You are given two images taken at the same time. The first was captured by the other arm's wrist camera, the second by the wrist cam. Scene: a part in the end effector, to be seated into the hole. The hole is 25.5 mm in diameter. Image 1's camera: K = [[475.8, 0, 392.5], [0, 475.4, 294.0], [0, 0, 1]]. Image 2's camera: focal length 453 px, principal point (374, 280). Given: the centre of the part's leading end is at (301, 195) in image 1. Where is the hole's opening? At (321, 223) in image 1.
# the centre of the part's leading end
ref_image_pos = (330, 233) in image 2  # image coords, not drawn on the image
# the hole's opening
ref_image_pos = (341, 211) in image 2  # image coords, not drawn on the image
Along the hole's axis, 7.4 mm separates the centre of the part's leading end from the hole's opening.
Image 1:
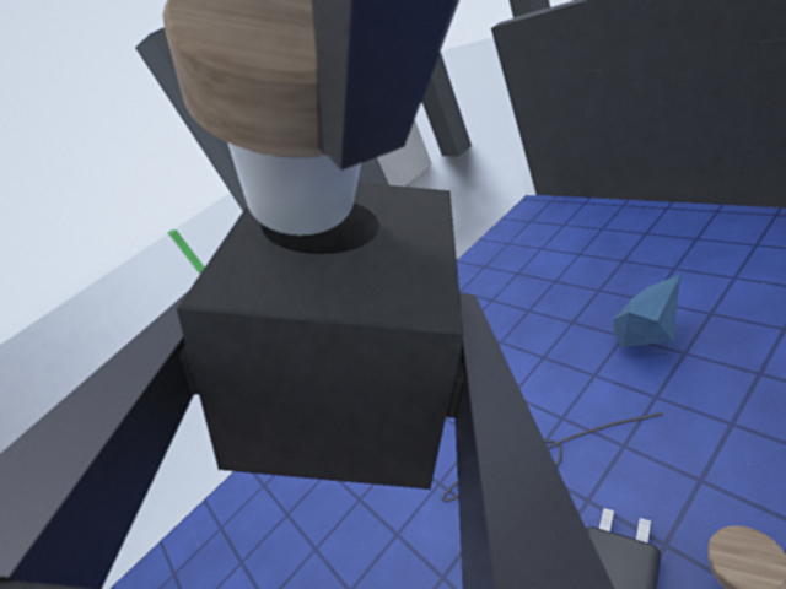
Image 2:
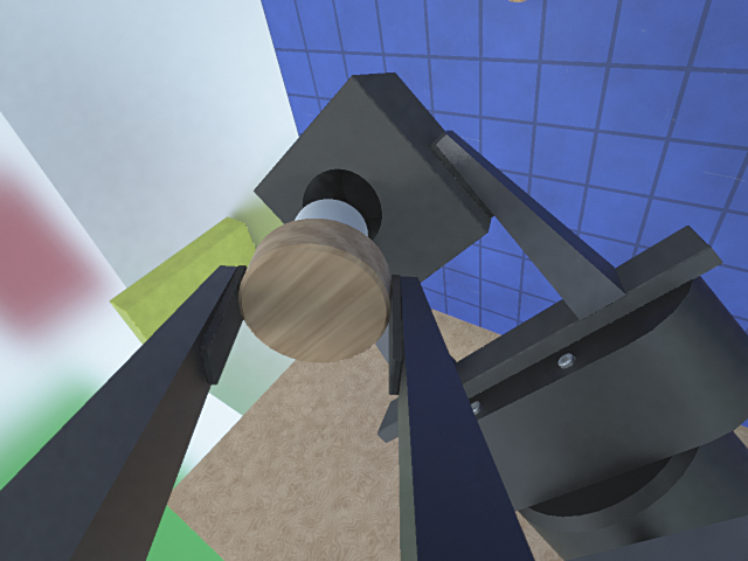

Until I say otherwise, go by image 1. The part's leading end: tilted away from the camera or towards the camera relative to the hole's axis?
Away
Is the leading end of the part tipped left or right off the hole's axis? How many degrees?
0°
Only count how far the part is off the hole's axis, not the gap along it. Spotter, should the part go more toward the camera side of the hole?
No
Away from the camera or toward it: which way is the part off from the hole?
toward
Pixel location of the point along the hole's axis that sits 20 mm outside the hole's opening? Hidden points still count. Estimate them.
(319, 131)
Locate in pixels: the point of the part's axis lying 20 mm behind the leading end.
(296, 108)
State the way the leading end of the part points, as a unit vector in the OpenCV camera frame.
[-0.12, 0.57, 0.81]
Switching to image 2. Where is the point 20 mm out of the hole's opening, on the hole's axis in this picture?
(314, 233)
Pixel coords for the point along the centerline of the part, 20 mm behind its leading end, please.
(322, 271)
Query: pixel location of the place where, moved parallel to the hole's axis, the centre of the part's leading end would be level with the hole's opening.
(339, 225)
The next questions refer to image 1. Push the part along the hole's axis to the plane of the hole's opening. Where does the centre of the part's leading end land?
(302, 227)
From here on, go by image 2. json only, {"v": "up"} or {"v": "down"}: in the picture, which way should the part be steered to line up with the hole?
{"v": "up"}
